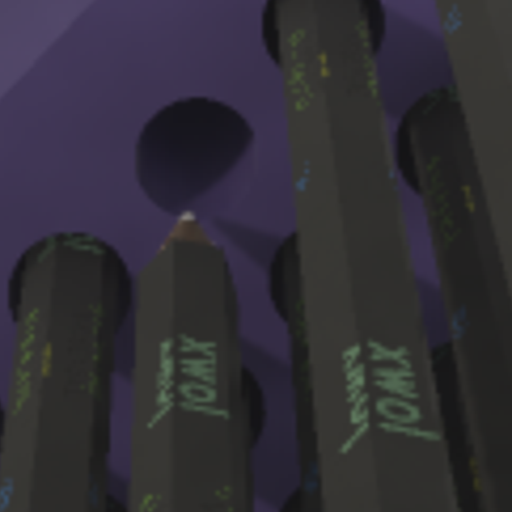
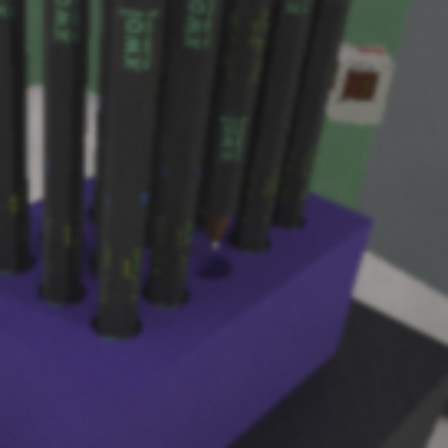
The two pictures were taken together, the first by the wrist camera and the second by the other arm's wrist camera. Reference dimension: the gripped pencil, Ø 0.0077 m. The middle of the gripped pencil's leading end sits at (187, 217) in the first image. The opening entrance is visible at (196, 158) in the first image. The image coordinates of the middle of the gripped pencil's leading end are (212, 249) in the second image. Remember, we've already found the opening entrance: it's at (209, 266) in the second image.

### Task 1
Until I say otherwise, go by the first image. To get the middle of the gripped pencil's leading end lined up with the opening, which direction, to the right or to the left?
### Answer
right

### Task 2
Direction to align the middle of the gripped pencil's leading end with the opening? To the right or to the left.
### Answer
right

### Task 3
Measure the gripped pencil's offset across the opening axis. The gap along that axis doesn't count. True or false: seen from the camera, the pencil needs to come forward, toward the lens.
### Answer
True

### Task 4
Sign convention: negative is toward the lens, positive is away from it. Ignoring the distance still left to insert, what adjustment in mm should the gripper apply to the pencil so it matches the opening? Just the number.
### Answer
-4
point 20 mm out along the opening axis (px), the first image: (198, 292)
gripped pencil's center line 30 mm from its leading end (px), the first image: (188, 444)
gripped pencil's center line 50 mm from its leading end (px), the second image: (247, 16)
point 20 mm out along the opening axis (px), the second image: (222, 183)
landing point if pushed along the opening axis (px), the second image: (211, 256)
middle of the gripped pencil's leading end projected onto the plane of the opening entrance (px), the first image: (187, 205)
